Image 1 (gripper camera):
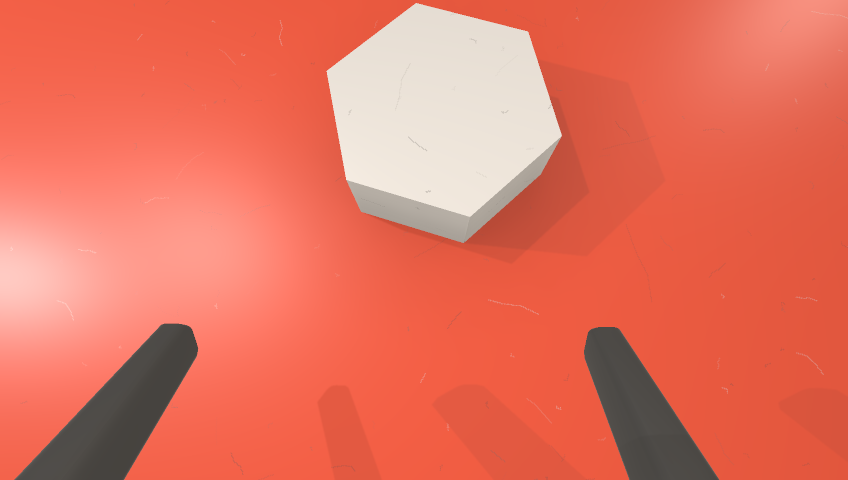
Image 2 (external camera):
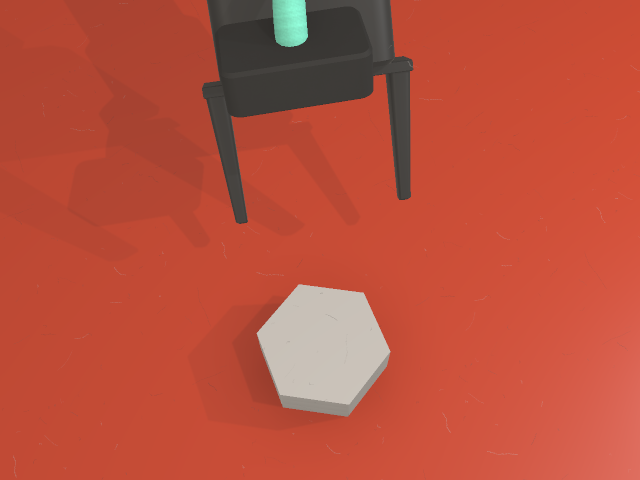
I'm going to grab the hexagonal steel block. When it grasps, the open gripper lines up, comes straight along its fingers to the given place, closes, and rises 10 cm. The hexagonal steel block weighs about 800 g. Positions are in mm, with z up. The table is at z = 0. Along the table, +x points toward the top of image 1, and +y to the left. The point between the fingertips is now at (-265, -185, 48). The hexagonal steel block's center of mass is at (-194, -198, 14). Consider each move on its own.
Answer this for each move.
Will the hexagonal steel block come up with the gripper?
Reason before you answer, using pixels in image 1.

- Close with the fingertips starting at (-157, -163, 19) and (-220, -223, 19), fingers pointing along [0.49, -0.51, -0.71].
Open fingertips: (337, 24) and (522, 195)
Their height above the table: 19 mm
Way in: clear.
The fingers overlap it by 18 mm from their tips.
Width at the pads: 64 mm
Once gripped, the pads press on it head-on.
Weight: about 800 g
Center of mass: (440, 126)
The pads can hold that.
Answer: Yes.

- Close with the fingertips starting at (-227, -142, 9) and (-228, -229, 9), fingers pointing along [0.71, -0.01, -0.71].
Open fingertips: (269, 226) and (538, 227)
Their height above the table: 9 mm
Way in: clear.
The fingers overlap it by 9 mm from their tips.
They only catch its edge, so the first finger pushes it aside.
Answer: No.
